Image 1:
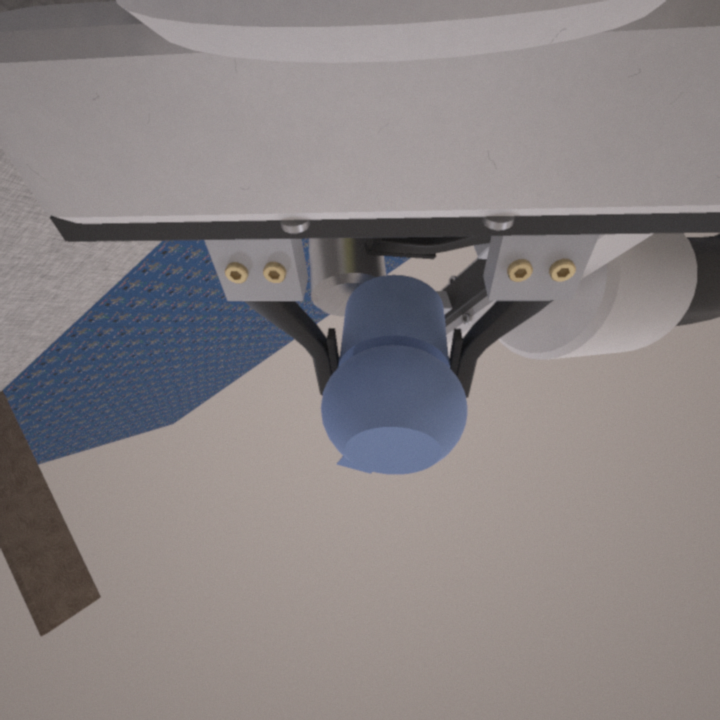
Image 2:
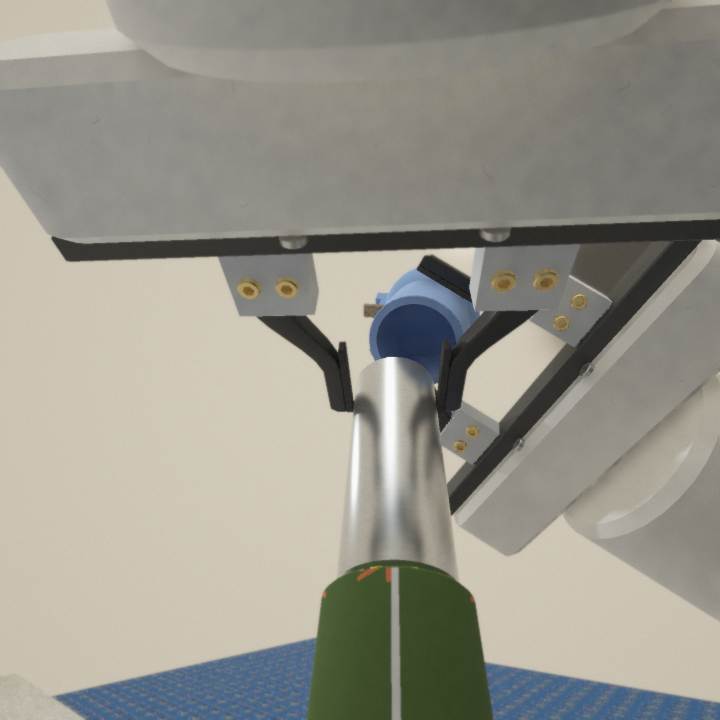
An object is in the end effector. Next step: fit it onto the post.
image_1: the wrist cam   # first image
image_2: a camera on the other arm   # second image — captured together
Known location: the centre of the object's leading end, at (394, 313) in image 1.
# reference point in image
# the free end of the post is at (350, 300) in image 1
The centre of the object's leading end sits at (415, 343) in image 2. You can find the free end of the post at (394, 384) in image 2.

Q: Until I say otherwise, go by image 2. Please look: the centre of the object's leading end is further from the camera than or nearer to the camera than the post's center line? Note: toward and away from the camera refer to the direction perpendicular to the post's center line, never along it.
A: Nearer

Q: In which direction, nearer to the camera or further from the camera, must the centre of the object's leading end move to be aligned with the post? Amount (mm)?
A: Further, 11.0 mm

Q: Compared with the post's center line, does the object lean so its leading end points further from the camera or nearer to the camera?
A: Nearer

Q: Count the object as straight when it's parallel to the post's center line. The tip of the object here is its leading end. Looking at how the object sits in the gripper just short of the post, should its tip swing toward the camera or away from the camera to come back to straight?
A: Its tip should swing 15.8° away from the camera.

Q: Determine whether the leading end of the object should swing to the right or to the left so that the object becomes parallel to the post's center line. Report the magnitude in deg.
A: Right, 12.2°

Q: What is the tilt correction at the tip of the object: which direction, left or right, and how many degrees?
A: Right, 12.2°

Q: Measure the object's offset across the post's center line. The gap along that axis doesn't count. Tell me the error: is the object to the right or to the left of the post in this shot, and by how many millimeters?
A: To the right, 6.9 millimeters

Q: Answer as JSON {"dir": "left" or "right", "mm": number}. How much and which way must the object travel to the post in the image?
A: {"dir": "left", "mm": 6.9}
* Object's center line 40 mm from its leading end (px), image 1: (393, 426)
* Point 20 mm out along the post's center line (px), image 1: (355, 359)
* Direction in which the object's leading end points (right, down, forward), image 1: [0.06, -0.75, 0.66]
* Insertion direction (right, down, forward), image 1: [-0.08, -0.92, 0.39]
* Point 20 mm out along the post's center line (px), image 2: (393, 347)
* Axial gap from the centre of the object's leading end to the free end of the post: 6.1 mm
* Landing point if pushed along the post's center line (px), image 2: (416, 354)
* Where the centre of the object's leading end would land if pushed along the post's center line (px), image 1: (391, 296)

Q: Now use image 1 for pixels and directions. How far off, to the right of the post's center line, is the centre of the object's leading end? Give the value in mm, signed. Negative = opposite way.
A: 13.0
